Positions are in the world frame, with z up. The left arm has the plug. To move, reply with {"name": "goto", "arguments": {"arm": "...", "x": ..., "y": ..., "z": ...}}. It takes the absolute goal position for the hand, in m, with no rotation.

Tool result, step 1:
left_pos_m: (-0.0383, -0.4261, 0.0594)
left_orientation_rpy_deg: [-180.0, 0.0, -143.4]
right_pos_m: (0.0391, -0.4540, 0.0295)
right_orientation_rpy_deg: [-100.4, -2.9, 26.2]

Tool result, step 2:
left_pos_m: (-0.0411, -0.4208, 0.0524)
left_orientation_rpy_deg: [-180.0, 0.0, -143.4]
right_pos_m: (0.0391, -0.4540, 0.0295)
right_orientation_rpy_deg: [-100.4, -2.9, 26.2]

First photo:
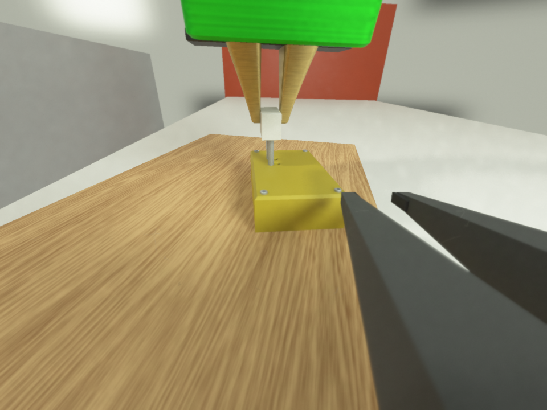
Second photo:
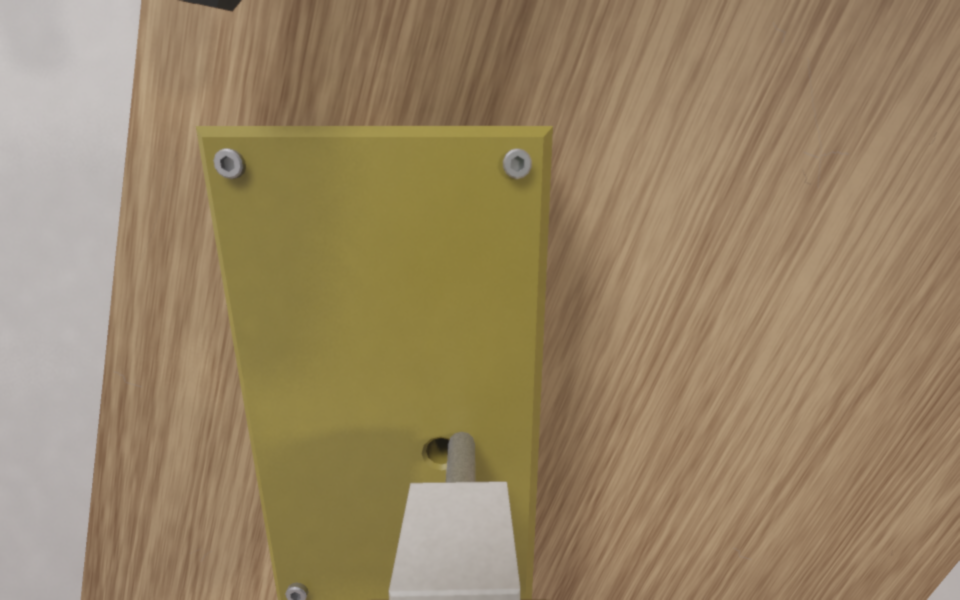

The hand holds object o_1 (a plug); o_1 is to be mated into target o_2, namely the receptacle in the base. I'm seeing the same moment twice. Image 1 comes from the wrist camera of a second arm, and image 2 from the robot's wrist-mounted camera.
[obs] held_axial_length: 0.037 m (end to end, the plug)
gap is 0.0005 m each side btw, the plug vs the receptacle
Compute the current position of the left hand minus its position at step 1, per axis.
(-0.0028, 0.0053, -0.0070)
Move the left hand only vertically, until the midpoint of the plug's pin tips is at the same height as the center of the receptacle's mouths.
{"name": "goto", "arguments": {"arm": "left", "x": -0.0411, "y": -0.4208, "z": 0.0518}}
